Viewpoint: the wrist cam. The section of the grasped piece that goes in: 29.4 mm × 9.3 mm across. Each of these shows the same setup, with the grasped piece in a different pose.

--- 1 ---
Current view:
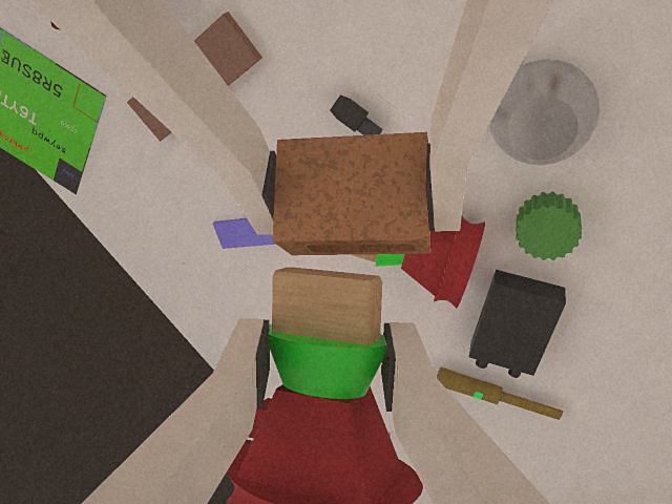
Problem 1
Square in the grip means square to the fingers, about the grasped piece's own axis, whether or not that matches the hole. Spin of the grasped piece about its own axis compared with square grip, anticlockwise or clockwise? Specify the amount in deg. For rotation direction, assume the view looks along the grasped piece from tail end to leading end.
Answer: anticlockwise, 24°
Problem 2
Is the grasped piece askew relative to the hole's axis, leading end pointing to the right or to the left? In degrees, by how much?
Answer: right, 1°
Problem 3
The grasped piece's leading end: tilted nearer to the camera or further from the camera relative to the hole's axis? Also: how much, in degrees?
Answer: nearer, 19°
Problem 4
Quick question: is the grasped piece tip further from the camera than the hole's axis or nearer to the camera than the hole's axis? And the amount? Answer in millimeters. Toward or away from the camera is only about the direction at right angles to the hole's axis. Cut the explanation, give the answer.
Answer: nearer, 9.7 mm

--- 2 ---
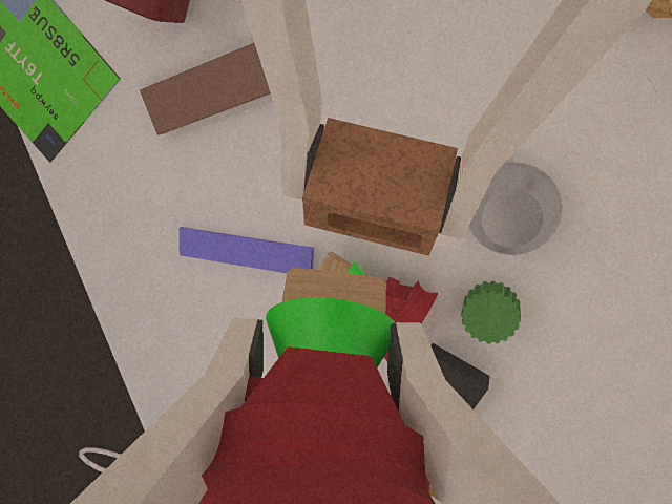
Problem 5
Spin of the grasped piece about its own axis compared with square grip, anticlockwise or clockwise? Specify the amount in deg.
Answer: clockwise, 4°
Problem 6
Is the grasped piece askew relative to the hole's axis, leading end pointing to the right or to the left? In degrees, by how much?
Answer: left, 7°
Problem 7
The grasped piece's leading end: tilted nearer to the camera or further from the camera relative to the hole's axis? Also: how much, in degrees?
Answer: further, 25°
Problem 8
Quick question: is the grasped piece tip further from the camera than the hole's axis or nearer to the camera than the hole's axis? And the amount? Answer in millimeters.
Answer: nearer, 3.3 mm

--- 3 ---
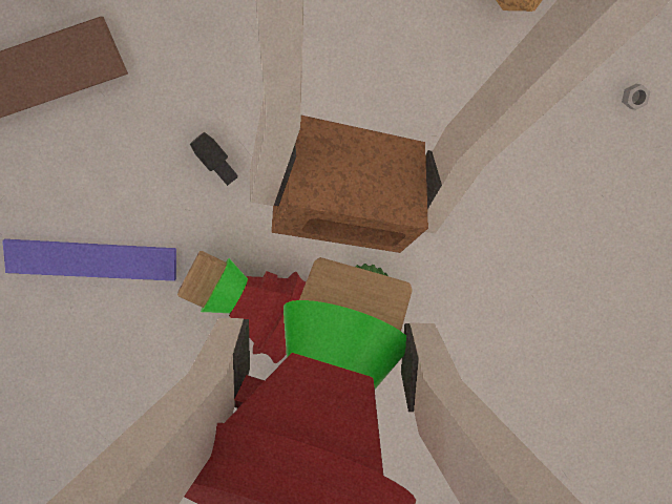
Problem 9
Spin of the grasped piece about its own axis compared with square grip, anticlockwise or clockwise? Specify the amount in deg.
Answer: clockwise, 1°
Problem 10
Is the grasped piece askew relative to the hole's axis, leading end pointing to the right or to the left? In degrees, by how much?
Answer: right, 15°
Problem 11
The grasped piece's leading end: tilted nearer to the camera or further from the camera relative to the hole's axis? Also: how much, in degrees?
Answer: further, 11°
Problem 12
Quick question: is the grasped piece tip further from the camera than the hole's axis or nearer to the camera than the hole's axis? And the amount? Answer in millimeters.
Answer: further, 0.9 mm

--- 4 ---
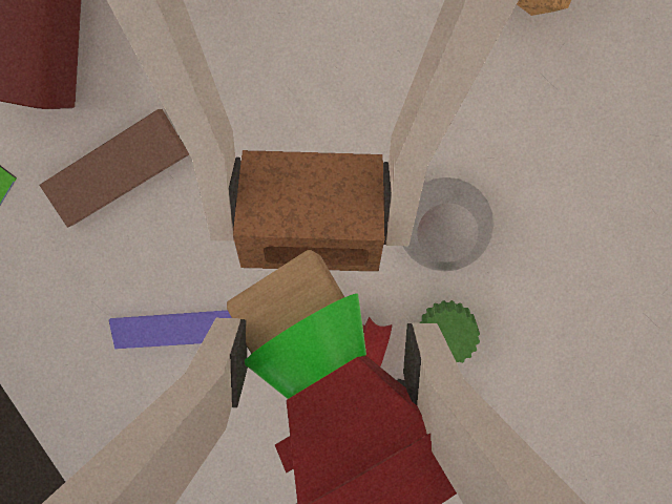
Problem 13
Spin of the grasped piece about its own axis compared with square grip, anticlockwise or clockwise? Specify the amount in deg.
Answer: anticlockwise, 16°
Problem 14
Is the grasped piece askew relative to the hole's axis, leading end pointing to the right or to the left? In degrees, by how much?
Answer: left, 32°
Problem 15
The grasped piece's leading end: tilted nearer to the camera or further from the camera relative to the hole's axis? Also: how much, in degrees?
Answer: nearer, 10°
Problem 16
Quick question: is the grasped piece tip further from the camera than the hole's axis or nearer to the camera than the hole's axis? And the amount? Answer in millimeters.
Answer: nearer, 3.6 mm

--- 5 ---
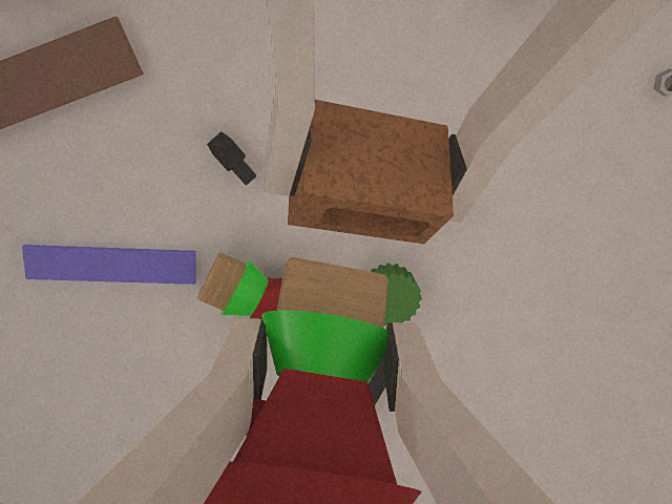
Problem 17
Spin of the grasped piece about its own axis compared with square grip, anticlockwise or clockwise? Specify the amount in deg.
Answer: clockwise, 10°
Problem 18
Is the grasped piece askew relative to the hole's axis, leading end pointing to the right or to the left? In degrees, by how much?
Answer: right, 6°
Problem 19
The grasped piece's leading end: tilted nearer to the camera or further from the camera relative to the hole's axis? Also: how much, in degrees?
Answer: further, 1°
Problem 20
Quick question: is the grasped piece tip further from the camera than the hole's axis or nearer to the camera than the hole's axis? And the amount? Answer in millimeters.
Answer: further, 7.5 mm

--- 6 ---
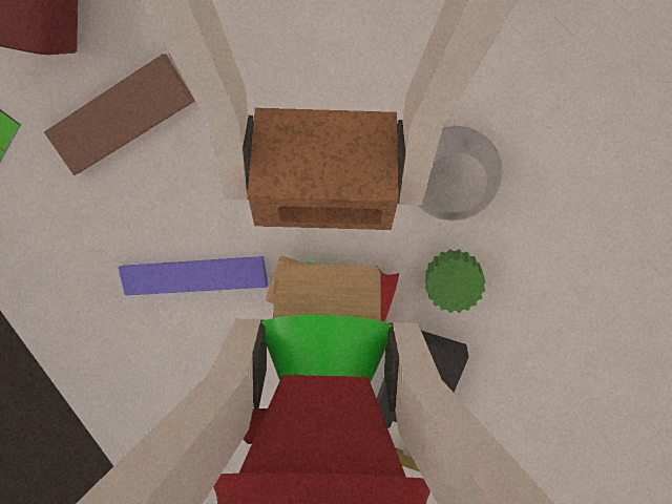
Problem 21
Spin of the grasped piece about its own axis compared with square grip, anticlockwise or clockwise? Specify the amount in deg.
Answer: 0°
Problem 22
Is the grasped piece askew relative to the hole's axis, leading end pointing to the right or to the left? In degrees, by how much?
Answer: 0°
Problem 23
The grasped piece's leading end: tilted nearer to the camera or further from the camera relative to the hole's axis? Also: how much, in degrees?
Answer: 0°
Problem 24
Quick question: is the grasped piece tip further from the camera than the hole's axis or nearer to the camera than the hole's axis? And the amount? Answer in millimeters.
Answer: 0.0 mm

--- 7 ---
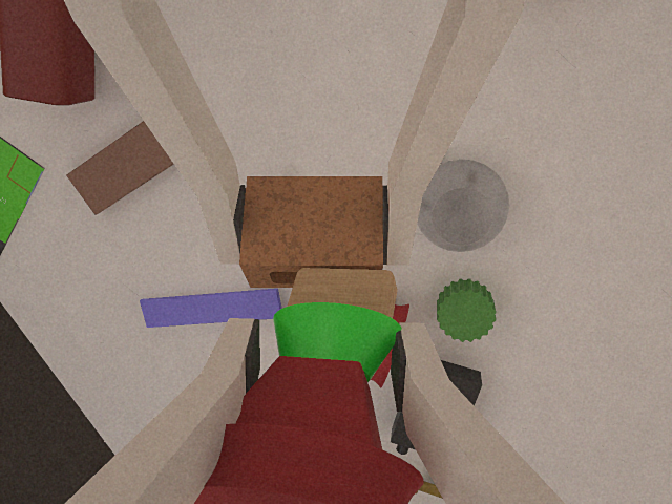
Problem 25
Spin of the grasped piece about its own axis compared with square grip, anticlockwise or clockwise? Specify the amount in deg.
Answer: anticlockwise, 14°
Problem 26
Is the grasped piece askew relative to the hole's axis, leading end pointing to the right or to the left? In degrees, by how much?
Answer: right, 11°
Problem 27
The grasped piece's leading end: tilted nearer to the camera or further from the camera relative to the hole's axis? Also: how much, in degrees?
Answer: further, 15°
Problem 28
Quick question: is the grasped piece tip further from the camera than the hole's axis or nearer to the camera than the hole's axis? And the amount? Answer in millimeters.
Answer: nearer, 8.7 mm

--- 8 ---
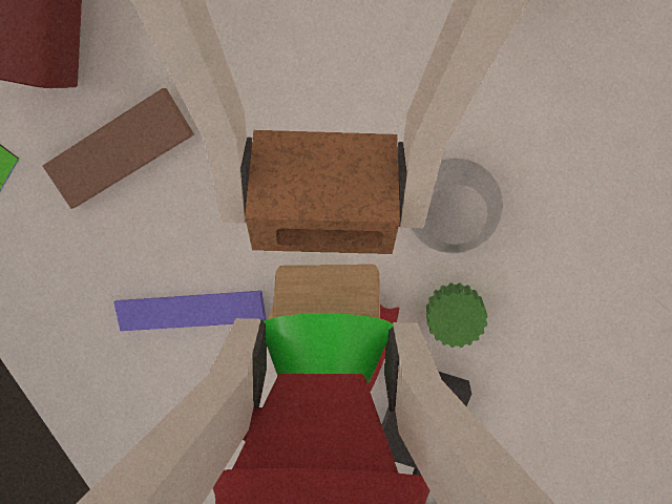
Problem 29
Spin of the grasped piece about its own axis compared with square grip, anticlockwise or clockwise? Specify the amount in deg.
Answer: anticlockwise, 7°
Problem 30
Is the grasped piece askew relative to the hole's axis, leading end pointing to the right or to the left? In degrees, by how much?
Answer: right, 1°
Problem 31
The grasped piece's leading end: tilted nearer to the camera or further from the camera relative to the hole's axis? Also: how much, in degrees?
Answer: nearer, 2°
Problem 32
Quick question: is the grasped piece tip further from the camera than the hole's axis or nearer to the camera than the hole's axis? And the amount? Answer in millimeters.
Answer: further, 3.1 mm
